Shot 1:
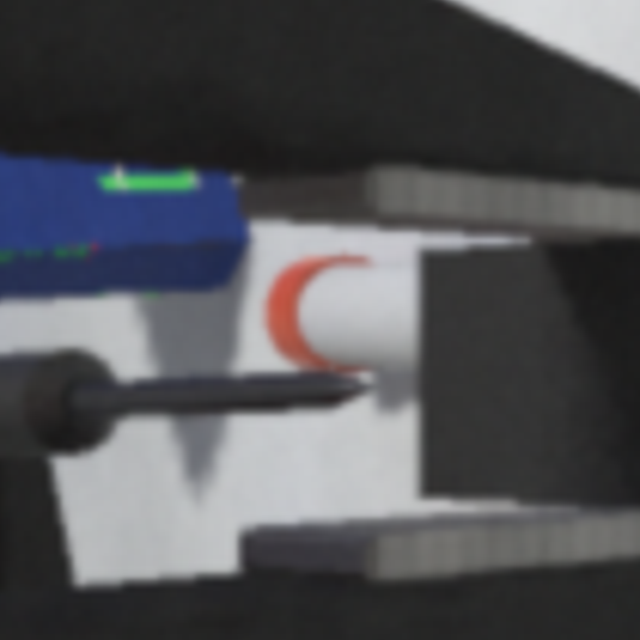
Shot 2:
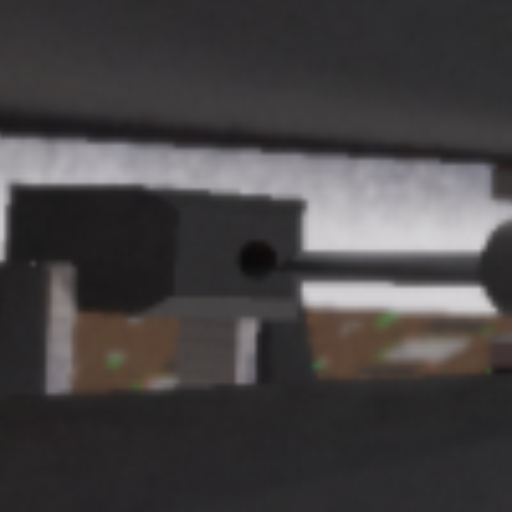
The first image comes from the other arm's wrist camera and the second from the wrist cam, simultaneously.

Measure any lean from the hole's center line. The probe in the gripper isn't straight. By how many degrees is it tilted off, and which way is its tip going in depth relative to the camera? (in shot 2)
2.0°, tip away from the camera

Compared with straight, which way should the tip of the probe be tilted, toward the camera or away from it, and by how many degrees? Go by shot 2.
Toward the camera, 2.0°

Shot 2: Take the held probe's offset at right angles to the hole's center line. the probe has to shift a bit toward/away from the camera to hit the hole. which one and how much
away, 3.0 mm

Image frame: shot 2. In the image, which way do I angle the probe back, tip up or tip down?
Tip up
